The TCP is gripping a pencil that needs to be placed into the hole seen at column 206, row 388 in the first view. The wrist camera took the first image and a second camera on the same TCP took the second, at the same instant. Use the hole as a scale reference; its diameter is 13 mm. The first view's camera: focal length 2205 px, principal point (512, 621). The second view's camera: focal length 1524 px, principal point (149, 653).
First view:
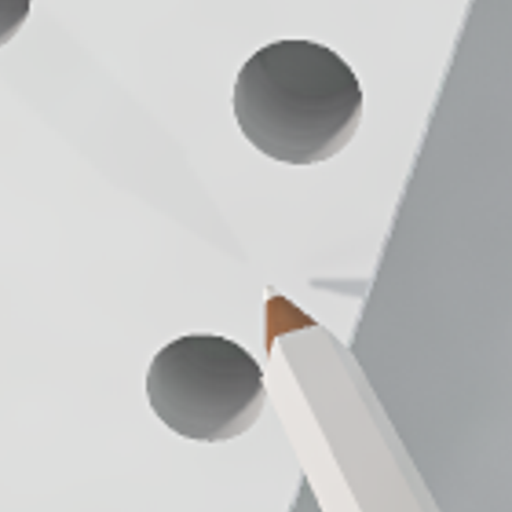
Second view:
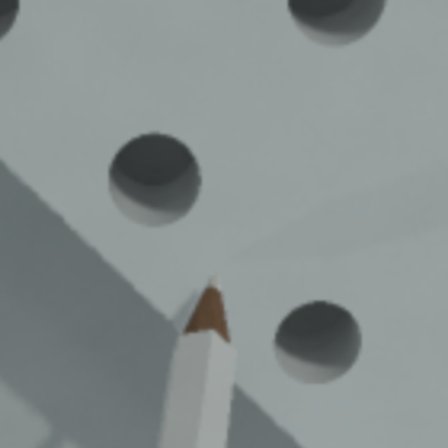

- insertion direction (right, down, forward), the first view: [0.00, -0.54, 0.84]
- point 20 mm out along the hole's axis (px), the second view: (155, 225)
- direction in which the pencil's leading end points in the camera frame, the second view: [0.11, -0.74, 0.66]
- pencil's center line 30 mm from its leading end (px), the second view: (196, 409)
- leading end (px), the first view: (268, 289)
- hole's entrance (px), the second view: (154, 180)
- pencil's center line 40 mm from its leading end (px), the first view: (358, 466)
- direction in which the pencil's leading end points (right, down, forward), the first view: [-0.29, -0.52, 0.81]
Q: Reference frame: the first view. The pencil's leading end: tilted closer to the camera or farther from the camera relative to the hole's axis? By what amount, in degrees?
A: farther, 5°
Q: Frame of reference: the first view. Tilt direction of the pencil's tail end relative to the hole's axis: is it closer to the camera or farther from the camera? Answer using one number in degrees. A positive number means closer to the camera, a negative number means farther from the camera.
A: 5
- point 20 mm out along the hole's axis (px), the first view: (184, 479)
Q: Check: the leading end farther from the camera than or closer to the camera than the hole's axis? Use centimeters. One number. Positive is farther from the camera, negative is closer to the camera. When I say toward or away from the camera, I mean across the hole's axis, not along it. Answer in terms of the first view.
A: -1.46
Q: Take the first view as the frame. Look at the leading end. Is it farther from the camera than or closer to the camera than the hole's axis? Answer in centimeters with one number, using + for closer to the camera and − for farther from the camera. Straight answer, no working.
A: 1.46
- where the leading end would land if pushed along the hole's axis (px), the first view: (271, 277)
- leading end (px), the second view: (214, 275)
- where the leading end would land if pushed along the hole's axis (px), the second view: (213, 268)
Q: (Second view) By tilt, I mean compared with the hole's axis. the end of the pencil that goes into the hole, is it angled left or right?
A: right
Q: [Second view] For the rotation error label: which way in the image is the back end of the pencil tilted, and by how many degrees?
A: Left, 8°
